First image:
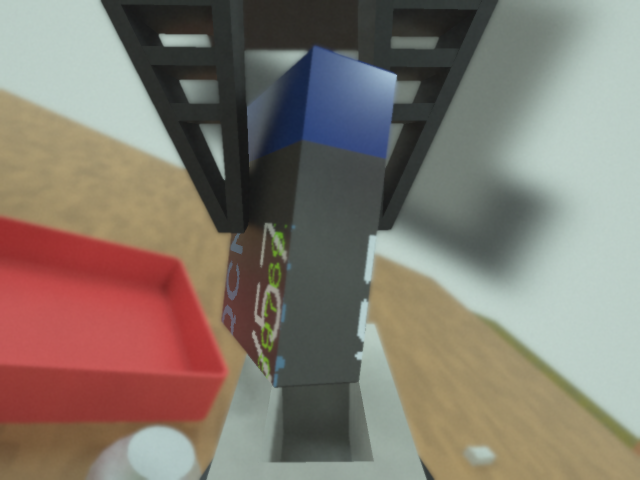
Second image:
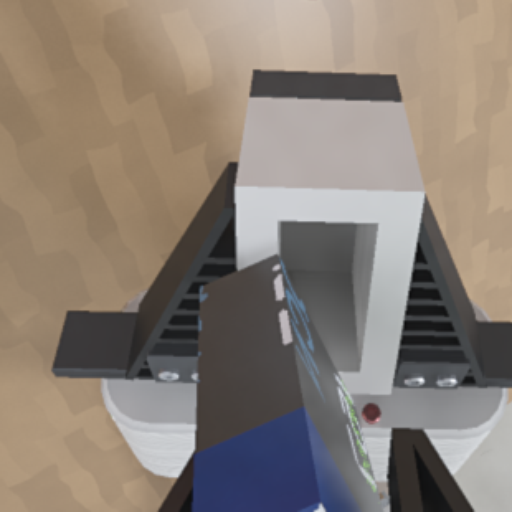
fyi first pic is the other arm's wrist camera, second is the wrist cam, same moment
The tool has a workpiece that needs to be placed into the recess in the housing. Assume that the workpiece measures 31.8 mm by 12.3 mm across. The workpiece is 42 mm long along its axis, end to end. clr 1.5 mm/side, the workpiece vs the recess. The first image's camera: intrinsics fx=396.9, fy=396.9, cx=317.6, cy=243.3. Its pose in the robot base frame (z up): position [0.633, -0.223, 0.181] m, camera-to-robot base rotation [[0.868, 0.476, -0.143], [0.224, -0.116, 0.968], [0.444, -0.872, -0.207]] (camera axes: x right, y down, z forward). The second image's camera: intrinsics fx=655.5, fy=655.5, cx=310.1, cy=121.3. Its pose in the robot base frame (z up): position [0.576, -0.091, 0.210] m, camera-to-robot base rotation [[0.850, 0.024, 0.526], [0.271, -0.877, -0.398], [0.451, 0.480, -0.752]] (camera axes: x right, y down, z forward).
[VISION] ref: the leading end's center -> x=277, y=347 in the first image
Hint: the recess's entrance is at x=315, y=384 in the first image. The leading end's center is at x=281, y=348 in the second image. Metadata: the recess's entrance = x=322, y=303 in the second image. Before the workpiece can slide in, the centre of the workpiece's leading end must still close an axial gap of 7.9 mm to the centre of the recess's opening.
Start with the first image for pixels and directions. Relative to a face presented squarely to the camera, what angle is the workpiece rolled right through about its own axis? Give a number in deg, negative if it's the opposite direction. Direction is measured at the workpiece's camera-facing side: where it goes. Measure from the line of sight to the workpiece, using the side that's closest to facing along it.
21.3

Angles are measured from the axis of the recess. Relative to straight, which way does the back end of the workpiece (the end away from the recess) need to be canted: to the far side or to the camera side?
Camera side

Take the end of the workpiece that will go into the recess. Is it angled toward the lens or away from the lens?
Toward the lens

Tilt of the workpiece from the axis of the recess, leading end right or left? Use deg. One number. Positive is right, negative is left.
-7.8

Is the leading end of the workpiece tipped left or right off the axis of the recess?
left

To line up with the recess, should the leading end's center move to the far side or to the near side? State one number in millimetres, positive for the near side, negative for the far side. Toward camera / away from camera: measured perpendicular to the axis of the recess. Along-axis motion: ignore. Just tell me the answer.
-1.3

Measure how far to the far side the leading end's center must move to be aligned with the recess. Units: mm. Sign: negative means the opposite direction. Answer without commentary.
1.3

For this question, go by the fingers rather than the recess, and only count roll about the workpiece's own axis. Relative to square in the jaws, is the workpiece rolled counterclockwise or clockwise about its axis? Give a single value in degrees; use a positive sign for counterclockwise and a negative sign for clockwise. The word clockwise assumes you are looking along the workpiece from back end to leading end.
21.9

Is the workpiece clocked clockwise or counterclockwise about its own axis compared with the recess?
counterclockwise

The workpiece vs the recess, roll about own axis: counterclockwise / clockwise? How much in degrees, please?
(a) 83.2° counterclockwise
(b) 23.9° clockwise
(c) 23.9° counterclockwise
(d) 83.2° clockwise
c
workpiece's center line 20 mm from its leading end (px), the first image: x=291, y=227
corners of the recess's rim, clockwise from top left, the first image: x=280, y=336, x=350, y=336, x=373, y=461, x=258, y=462
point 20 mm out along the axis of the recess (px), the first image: x=315, y=274
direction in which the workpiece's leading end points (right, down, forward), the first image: [-0.12, 0.99, 0.03]
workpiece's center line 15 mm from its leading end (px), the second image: x=292, y=422
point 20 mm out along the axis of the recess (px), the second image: x=325, y=414
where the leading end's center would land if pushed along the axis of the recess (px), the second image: x=283, y=308
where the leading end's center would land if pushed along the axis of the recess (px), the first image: x=278, y=390

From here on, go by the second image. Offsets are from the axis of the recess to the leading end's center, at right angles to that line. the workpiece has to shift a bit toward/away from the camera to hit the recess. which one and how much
toward, 1.4 mm

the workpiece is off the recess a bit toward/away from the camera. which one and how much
away, 1.4 mm
